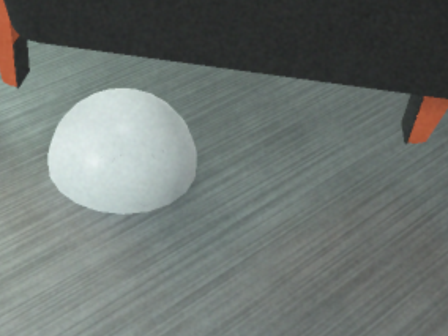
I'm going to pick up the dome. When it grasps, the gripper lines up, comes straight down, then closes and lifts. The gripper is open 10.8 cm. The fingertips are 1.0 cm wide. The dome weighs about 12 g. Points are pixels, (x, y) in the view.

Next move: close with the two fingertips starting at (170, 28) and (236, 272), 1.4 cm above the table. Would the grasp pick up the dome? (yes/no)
no
